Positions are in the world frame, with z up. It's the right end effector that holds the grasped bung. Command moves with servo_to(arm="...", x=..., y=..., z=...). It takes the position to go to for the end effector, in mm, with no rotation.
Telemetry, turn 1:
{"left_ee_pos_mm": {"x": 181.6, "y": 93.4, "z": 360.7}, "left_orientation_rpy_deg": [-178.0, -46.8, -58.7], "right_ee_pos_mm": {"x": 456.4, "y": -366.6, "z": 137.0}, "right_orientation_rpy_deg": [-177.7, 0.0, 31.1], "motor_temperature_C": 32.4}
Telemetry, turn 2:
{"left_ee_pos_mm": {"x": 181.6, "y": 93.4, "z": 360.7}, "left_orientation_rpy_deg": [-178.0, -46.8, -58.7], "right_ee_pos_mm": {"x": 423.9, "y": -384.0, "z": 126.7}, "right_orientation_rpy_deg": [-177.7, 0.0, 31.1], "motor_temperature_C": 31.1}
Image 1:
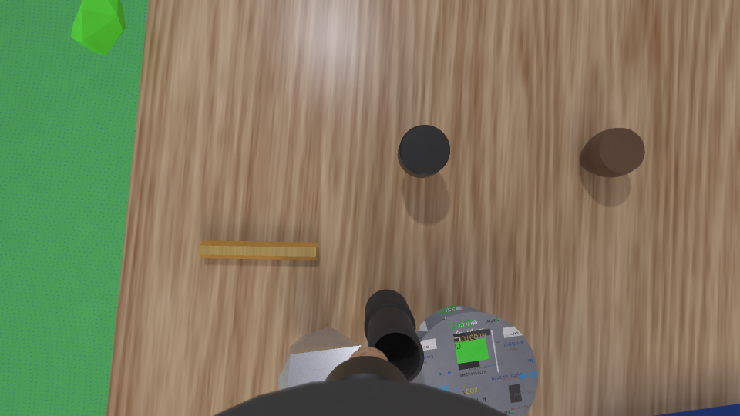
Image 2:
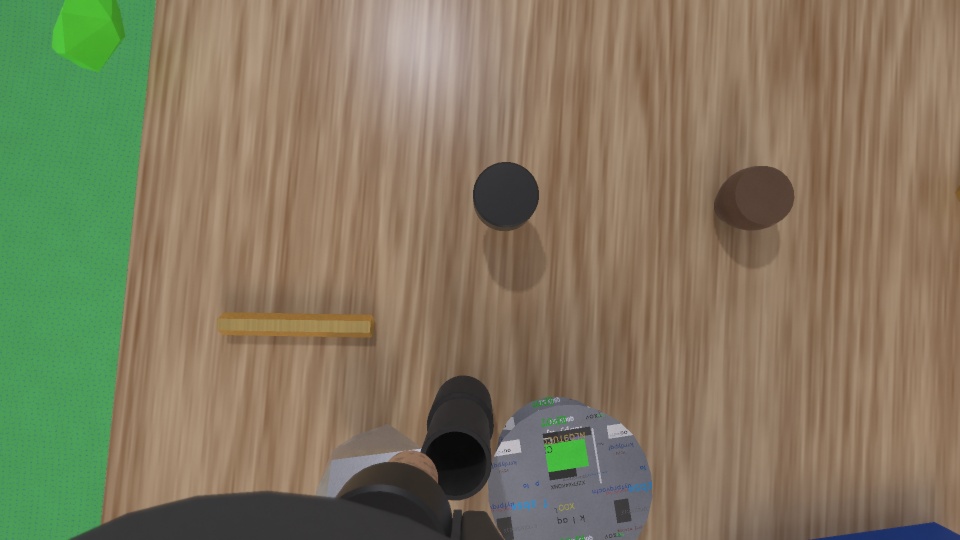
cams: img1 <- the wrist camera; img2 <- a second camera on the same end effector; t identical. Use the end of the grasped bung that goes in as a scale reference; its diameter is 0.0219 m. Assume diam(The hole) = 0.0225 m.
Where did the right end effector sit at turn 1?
{"x": 456.4, "y": -366.6, "z": 137.0}
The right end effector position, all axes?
{"x": 423.9, "y": -384.0, "z": 126.7}
